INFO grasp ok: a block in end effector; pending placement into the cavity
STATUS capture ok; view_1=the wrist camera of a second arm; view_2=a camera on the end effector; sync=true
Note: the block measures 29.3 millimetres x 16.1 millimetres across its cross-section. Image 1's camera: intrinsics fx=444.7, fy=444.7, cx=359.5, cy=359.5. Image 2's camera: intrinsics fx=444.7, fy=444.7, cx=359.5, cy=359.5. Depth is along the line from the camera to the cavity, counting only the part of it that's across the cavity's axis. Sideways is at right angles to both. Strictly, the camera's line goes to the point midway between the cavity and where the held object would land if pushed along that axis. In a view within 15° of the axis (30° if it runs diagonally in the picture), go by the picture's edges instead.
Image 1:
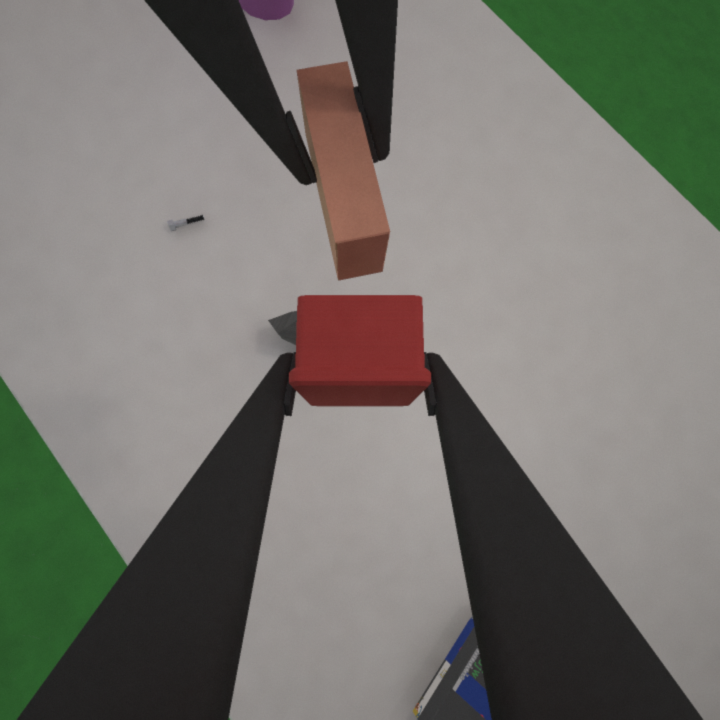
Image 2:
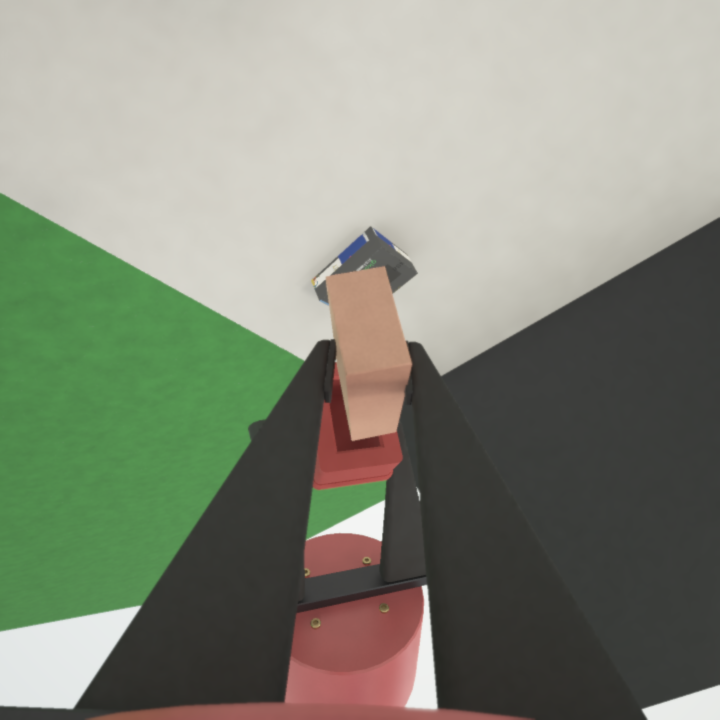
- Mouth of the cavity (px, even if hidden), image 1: x=359, y=321
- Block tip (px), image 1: x=361, y=259
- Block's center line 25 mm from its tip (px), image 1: x=345, y=189
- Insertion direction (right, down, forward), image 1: [0.00, 0.98, -0.21]
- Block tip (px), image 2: x=365, y=398
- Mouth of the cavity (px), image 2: x=352, y=411
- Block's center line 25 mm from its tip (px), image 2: x=365, y=371
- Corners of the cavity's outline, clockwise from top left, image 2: x=325, y=379, x=366, y=375, x=381, y=445, x=337, y=450
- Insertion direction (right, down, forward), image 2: [-0.20, 0.47, 0.86]
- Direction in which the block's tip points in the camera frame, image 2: [0.01, 0.43, 0.90]
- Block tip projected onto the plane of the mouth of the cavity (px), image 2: x=355, y=417
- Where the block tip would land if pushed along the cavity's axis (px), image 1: x=361, y=318

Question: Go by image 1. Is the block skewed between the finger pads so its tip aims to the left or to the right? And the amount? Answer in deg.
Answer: 0 degrees

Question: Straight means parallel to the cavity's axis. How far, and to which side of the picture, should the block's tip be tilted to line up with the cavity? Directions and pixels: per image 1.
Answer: 12° to the left

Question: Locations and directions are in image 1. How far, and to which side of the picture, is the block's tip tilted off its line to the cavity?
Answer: 12° to the right

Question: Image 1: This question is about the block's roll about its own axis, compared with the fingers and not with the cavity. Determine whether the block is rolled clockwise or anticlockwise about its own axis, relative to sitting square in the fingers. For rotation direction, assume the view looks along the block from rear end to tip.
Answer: Anticlockwise

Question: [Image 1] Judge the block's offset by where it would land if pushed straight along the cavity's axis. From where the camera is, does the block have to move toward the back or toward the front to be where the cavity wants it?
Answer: back

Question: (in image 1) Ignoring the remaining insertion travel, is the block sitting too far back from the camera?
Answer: No.

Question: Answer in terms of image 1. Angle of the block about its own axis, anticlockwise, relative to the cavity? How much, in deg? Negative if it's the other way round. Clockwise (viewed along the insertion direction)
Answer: 1

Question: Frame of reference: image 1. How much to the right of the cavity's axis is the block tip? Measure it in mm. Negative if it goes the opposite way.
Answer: 0.6

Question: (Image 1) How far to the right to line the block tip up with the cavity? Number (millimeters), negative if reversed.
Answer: -0.6

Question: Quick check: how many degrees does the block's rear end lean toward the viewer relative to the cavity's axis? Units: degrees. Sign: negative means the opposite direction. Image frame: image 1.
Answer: 1
